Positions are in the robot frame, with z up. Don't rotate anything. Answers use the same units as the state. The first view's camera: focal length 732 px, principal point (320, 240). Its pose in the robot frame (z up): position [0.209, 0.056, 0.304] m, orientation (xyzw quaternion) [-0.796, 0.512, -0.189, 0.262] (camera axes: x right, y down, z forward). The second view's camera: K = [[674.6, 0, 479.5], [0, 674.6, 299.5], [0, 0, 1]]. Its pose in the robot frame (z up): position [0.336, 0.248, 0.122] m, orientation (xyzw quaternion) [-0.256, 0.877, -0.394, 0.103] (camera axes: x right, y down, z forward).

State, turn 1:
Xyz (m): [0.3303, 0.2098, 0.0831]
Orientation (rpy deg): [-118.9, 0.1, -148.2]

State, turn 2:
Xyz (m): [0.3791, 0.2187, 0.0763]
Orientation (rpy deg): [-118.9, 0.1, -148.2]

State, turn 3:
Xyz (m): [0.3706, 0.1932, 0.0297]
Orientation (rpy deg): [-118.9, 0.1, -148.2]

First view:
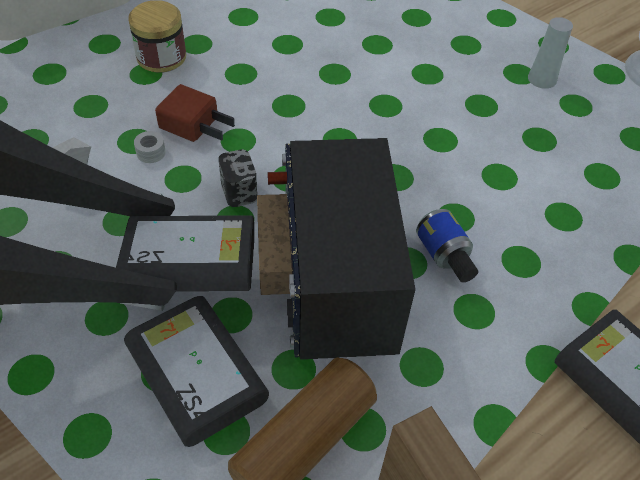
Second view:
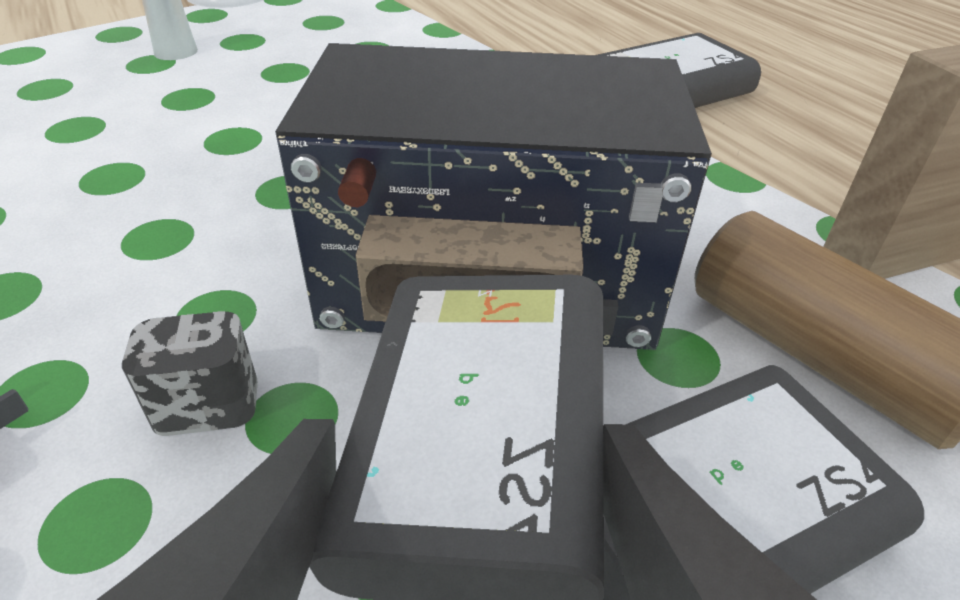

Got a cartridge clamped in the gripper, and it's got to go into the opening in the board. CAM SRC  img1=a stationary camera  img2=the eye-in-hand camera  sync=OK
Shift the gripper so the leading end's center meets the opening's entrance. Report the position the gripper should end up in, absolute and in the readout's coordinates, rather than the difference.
[0.3776, 0.1934, 0.0274]
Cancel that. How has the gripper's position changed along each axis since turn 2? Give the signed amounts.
[-0.0085, -0.0255, -0.0466]
